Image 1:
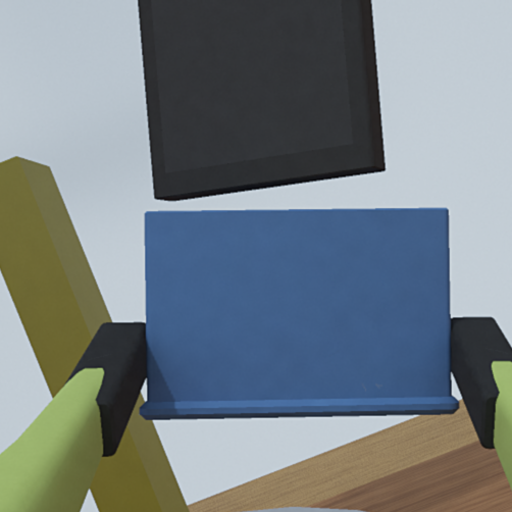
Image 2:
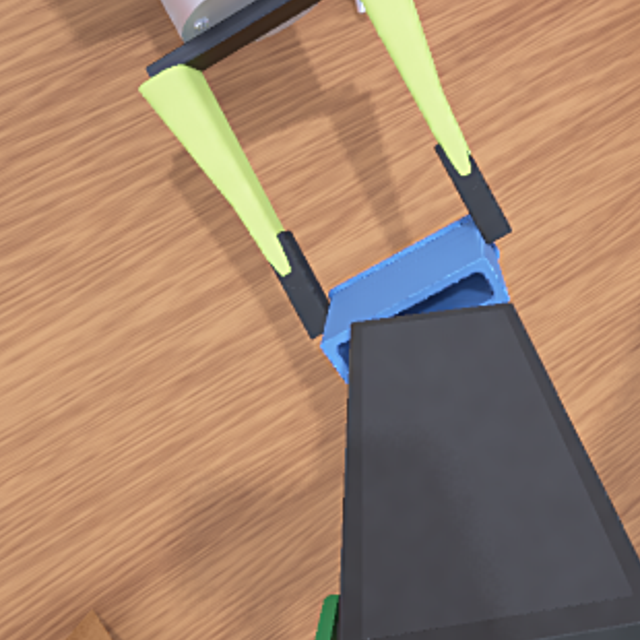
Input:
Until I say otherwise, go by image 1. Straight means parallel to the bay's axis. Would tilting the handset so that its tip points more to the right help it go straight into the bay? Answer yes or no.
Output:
no
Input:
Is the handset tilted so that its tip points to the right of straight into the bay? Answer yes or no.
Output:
yes
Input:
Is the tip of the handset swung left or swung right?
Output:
It's swung right.
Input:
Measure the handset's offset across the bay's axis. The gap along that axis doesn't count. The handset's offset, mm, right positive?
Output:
-6 mm
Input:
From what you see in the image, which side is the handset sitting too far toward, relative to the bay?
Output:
The left
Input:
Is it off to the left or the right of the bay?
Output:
left
